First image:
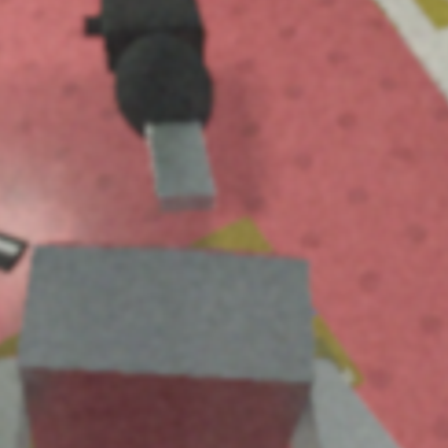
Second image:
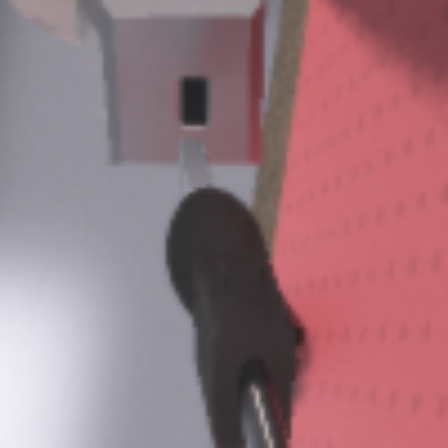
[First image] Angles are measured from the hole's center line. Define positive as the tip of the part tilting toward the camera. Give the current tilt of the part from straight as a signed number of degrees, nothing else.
9.0
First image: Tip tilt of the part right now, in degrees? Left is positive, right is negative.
-8.3°
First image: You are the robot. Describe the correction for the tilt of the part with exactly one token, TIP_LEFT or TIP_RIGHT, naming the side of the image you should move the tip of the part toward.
TIP_LEFT
